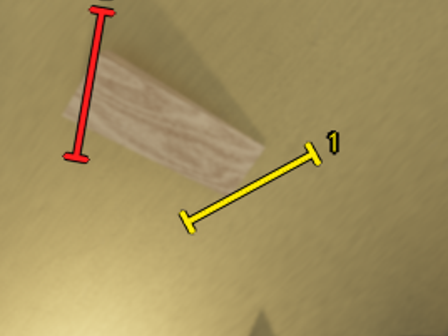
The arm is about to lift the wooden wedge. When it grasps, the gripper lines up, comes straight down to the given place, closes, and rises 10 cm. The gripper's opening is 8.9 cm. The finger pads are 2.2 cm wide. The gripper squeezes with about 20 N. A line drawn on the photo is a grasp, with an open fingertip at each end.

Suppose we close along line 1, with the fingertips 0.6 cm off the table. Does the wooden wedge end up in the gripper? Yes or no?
No
